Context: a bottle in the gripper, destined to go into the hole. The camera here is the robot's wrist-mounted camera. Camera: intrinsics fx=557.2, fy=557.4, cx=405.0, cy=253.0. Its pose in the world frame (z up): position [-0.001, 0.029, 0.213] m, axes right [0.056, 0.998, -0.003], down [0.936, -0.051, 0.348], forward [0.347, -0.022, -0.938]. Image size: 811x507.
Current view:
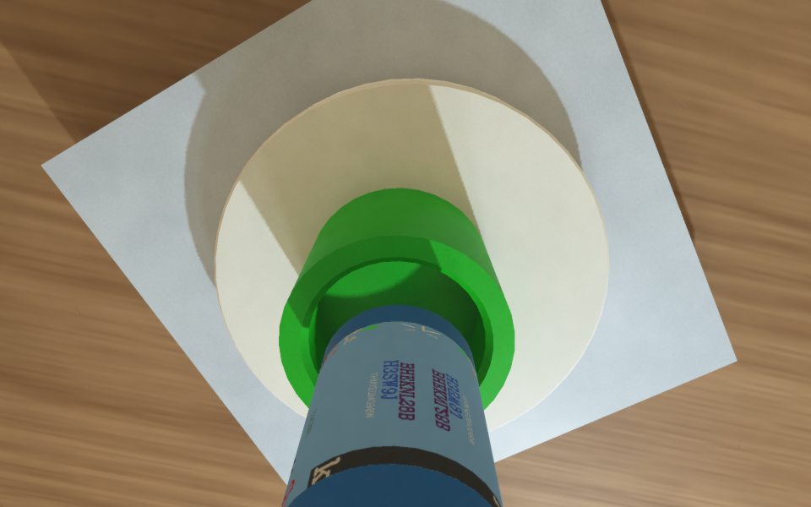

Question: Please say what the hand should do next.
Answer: It's lined up and straight, so slide it straight in.
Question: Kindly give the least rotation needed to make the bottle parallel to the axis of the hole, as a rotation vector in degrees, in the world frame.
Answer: [0, 0, 0]
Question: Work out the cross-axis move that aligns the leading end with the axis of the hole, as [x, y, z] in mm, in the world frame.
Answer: [-2.4, -0.4, 0.0]
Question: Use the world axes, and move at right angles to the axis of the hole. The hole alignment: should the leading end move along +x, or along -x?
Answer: -x
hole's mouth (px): (396, 347)
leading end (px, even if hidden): (398, 369)
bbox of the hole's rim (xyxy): [307, 264, 486, 421]
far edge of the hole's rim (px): (394, 421)
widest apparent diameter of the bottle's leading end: 136 px
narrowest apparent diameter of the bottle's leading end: 117 px
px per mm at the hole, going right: 3.5
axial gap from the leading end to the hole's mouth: 8.2 mm
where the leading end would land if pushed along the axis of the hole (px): (398, 354)
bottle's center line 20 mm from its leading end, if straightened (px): (397, 415)
